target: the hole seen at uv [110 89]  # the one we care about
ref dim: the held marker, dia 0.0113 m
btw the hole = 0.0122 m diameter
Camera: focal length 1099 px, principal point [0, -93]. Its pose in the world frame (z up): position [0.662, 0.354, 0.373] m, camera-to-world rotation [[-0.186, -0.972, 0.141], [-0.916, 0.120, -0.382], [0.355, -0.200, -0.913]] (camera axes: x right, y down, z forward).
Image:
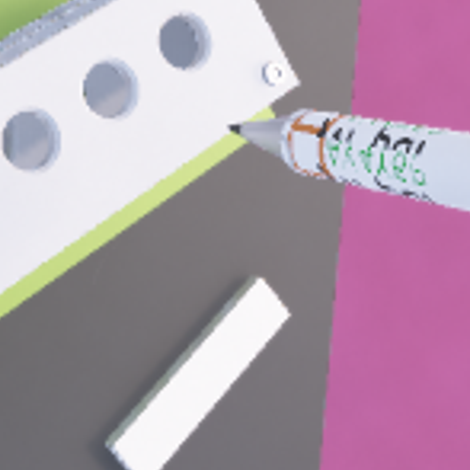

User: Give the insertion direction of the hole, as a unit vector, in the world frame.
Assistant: [0.00, 0.00, -1.00]
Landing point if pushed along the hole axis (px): [167, 129]
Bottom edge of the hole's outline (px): [112, 118]

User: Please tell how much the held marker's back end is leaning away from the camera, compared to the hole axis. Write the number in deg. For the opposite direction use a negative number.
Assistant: +3

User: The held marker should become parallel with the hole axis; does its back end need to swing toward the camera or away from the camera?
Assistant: Toward
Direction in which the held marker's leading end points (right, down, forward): [-0.41, 0.07, 0.91]

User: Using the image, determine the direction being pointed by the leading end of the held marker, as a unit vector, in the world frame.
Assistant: [0.14, 0.04, -0.99]

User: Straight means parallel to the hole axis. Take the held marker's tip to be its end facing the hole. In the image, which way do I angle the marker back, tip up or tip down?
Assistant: Tip down

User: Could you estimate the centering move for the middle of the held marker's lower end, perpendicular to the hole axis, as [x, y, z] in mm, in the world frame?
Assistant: [10.9, 11.8, 0.0]

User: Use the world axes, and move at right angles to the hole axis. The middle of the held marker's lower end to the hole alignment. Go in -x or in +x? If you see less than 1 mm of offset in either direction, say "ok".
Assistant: +x

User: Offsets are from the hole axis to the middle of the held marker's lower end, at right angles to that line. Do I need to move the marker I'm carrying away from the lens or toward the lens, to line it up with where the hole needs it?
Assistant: I need to move it toward the lens.

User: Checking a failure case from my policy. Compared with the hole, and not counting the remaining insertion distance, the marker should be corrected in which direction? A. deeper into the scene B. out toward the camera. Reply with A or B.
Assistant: B
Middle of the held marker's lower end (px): [229, 127]

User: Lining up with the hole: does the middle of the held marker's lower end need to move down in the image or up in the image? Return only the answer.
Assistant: Up

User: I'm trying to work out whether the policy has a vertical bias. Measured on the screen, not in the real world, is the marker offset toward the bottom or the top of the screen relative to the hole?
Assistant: Bottom
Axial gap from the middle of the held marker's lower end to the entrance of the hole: 25.0 mm
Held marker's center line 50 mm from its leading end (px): [422, 163]
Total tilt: 8°
